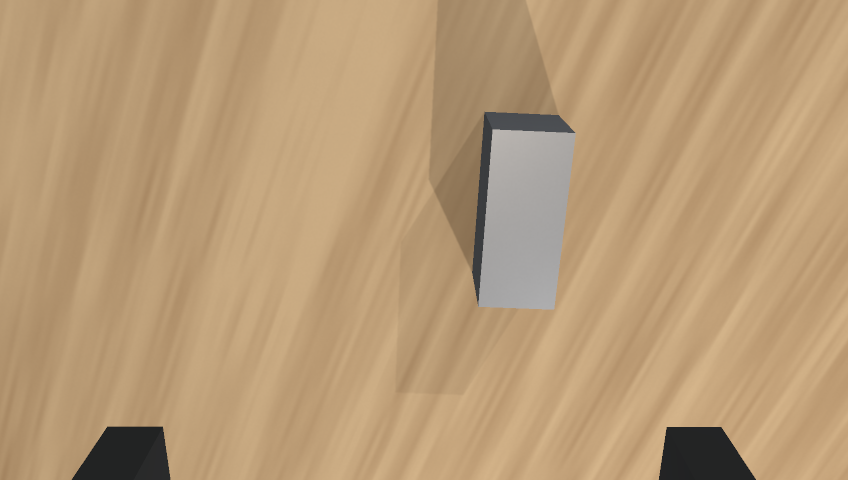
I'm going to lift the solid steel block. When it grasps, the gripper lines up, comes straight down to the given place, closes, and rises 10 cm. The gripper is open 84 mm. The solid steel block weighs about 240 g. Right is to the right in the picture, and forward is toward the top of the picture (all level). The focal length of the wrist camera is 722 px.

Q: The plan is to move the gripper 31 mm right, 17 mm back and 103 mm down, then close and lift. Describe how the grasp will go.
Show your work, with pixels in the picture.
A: Open fingertips: (379, 288) and (648, 289)
Their height above the table: 12 mm
Way in: clear.
The fingers overlap it by 13 mm from their tips.
Width at the pads: 22 mm
Once gripped, the pads press on it head-on.
Weight: about 240 g
Center of mass: (518, 209), 25 mm horizontally from the middle of where it's gripped
The pads can hold that.
Answer: It's held firmly, and lifts cleanly.
